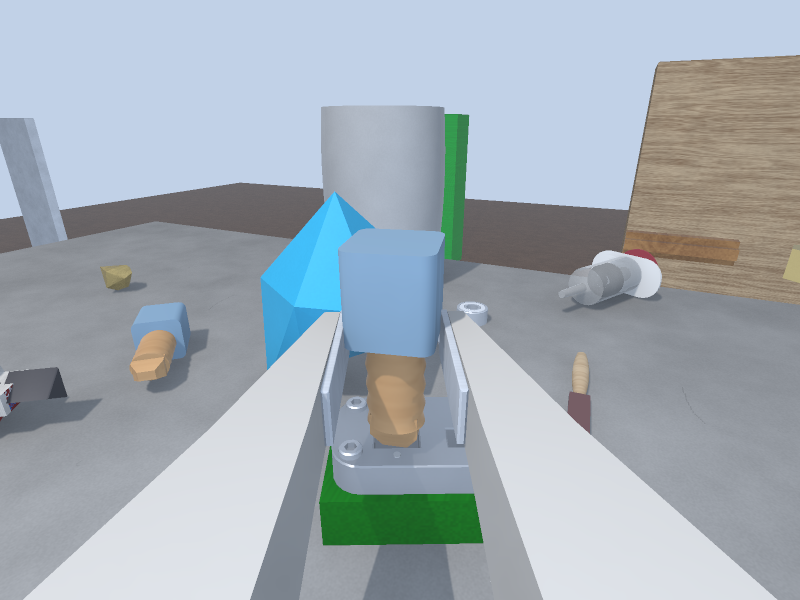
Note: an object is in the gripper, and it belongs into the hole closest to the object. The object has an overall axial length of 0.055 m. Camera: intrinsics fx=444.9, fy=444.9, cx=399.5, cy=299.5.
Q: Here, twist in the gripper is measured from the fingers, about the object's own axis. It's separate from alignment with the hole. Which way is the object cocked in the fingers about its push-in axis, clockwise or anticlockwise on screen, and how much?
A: clockwise, 11.9°
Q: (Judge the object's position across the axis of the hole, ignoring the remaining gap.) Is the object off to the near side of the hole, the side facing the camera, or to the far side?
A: near
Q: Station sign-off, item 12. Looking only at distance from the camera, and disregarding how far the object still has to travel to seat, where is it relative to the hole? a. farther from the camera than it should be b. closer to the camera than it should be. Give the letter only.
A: b
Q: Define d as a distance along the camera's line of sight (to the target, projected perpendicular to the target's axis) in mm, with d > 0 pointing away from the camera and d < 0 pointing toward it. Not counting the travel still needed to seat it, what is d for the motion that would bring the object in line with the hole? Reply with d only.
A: 4
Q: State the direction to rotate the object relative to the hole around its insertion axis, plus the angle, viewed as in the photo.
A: counterclockwise, 11.9°
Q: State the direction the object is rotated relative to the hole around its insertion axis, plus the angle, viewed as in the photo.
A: clockwise, 11.9°
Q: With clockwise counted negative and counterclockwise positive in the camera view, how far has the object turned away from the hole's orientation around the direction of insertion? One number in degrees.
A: -11.9°
